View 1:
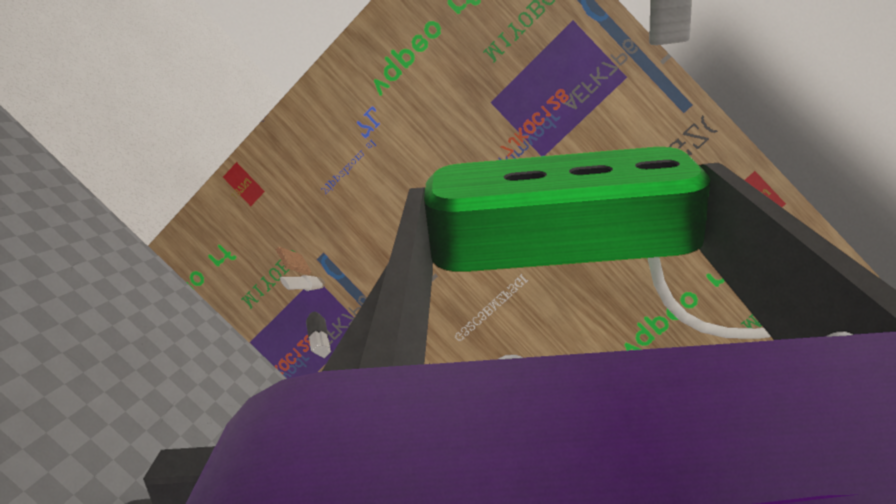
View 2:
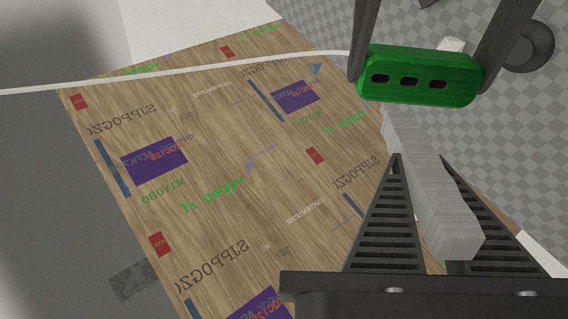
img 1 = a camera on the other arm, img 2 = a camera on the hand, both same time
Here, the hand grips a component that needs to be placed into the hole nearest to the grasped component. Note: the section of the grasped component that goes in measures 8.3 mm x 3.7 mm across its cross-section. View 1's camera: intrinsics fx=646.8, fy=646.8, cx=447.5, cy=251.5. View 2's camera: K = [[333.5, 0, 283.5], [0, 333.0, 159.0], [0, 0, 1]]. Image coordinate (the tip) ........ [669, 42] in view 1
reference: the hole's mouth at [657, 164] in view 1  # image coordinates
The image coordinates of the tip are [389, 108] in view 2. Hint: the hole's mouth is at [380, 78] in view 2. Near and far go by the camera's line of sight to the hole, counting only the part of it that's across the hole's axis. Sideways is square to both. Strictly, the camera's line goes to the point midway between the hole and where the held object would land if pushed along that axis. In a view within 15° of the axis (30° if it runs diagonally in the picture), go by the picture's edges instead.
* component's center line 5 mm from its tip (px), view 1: [670, 16]
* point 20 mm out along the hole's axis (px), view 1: [662, 74]
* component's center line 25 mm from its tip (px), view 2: [405, 141]
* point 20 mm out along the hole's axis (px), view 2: [390, 97]
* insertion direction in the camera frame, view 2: [0.01, -0.61, 0.79]
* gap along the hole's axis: 26.2 mm
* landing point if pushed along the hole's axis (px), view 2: [376, 82]
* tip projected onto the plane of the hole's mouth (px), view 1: [661, 160]

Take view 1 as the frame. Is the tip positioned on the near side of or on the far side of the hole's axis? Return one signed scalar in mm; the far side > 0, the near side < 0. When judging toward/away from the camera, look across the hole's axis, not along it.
2.3

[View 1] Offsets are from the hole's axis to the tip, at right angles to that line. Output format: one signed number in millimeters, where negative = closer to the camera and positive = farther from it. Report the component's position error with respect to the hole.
2.3

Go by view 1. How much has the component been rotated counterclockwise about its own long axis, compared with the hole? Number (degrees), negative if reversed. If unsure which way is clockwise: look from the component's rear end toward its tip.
4

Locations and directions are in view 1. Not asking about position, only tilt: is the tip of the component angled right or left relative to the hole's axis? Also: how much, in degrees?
1 deg right

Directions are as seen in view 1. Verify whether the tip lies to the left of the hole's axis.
no

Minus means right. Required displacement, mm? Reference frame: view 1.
0.9 mm
